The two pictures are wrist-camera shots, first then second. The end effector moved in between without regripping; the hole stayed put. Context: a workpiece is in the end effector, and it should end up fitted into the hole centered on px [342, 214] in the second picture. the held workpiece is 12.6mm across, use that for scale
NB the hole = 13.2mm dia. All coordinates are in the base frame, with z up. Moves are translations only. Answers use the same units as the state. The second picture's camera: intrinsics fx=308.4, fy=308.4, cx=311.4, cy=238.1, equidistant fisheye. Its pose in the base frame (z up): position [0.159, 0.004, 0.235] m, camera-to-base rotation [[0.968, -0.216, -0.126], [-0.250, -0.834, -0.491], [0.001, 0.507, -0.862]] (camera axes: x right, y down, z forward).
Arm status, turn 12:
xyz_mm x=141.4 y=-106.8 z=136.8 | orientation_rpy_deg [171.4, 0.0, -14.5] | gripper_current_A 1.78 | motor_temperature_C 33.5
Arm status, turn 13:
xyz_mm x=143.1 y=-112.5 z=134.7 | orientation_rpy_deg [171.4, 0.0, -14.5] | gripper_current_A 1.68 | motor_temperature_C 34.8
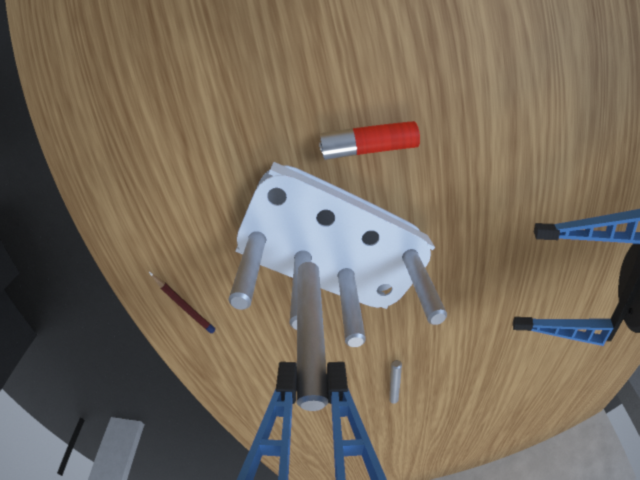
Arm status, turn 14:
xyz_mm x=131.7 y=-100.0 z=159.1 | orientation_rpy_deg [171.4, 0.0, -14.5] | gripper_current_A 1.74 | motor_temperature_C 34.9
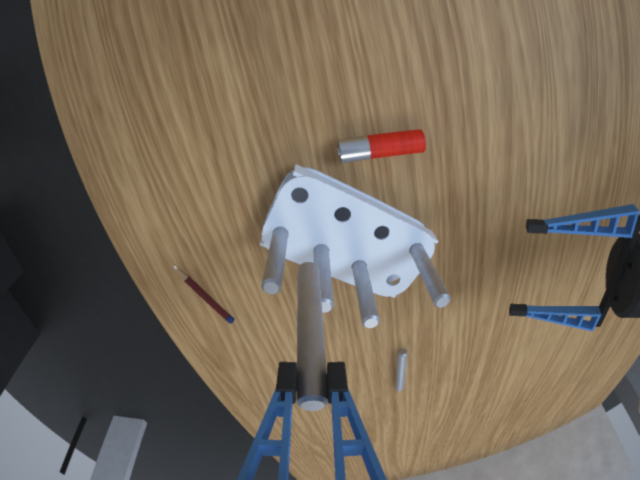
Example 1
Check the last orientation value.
[171.4, 0.0, -14.5]

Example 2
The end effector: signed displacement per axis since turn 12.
x=-9.7 y=6.8 z=22.3

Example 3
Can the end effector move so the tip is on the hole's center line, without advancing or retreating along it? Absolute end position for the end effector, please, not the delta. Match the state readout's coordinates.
x=157.6 y=-102.8 z=159.1

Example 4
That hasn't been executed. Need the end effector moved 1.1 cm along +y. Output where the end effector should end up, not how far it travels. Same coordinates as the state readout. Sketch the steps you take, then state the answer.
Now at x=131.7 y=-100.0 z=159.1
Move by x=0.0 y=11.0 z=0.0
x: 131.7 + 0.0 = 131.7
y: -100.0 + 11.0 = -89.0
z: 159.1 + 0.0 = 159.1
Final answer: x=131.7 y=-89.0 z=159.1
